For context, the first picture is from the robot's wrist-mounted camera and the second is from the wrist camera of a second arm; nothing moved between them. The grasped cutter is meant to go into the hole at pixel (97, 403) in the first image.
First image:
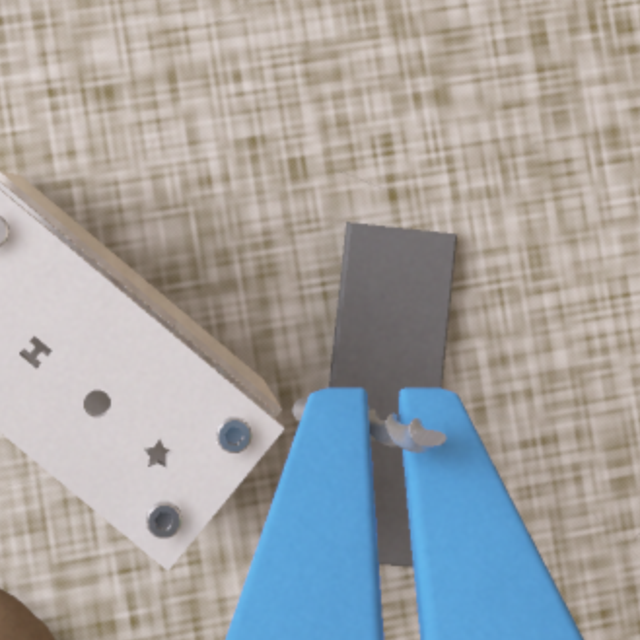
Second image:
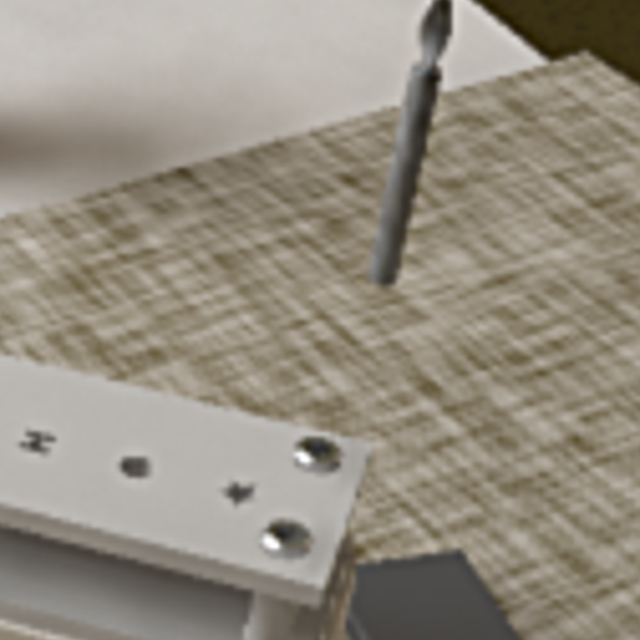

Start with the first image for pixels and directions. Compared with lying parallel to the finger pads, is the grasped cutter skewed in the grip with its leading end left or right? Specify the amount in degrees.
12° left
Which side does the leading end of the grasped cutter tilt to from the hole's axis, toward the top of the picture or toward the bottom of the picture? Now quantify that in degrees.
6° down
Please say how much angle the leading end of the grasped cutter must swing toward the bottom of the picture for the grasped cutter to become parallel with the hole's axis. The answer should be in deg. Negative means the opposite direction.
-6
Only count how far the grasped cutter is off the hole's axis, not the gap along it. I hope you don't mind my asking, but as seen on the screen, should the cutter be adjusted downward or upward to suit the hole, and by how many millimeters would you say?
Downward, 2 mm
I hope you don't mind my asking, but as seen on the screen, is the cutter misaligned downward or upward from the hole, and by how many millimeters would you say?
Upward, 2 mm
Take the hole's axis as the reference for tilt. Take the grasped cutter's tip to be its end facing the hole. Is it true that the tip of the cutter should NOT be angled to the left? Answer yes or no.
yes
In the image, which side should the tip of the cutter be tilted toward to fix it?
Right
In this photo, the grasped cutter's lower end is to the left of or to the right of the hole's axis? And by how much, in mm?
29 mm right
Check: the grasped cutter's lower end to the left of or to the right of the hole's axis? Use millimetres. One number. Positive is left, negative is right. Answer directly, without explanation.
-29
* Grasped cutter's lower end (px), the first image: (304, 410)
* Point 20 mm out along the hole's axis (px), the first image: (91, 427)
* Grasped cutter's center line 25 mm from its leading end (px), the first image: (348, 419)
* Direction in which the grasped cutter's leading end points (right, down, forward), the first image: [-0.20, 0.16, 0.97]
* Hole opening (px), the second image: (137, 467)
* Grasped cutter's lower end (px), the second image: (381, 281)
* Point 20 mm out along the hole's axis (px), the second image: (156, 325)
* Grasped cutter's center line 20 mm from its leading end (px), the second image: (416, 117)
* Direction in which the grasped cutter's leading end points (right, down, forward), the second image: [-0.07, 0.85, 0.52]
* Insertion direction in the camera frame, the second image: [-0.02, 0.78, 0.63]
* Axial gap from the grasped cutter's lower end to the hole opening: 19 mm
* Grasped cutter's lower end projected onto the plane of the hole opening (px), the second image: (354, 413)
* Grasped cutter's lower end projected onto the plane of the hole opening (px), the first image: (289, 389)
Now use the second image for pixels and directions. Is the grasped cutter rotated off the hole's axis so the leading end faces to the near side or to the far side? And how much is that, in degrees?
8° to the near side
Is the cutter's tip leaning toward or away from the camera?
It's leaning toward the camera.
